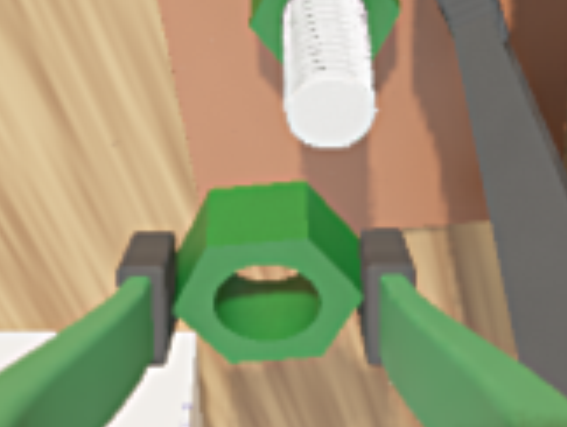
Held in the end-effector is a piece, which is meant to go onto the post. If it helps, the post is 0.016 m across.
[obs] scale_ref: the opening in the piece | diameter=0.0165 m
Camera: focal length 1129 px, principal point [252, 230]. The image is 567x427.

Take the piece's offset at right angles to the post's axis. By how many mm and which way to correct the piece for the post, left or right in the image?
11.1 mm right
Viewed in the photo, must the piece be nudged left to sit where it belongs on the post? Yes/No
No
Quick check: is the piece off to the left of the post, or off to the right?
It's off to the left.
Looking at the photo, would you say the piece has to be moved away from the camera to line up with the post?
No
